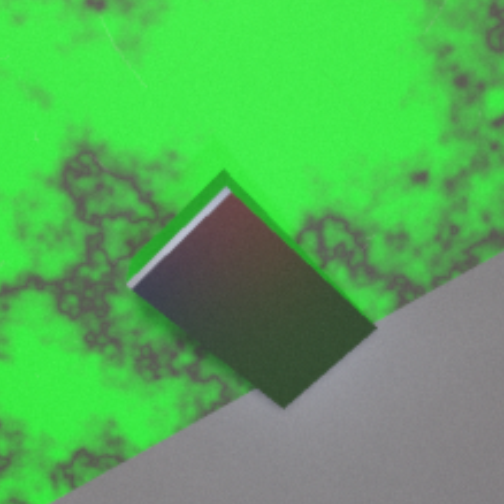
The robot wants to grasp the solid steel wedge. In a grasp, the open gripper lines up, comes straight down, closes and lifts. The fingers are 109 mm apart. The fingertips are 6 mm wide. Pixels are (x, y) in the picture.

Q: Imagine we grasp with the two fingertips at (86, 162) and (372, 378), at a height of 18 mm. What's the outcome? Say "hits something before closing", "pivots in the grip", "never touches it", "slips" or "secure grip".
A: slips
